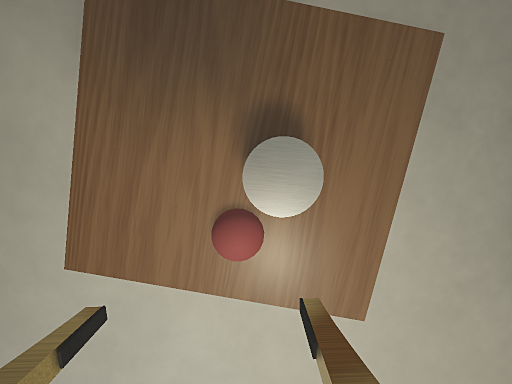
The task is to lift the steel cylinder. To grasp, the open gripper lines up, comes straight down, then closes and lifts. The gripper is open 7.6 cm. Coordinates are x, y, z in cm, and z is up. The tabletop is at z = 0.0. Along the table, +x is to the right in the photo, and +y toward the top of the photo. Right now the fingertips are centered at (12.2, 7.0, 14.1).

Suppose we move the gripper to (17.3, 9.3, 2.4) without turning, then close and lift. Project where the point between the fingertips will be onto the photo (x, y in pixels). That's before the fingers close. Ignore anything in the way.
(290, 198)

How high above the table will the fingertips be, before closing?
2.4 cm

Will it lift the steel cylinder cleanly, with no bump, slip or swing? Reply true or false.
false

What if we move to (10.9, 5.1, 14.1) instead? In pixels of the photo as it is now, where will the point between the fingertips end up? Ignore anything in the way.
(171, 350)

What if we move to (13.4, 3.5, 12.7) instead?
(236, 357)

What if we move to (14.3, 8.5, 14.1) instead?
(255, 272)
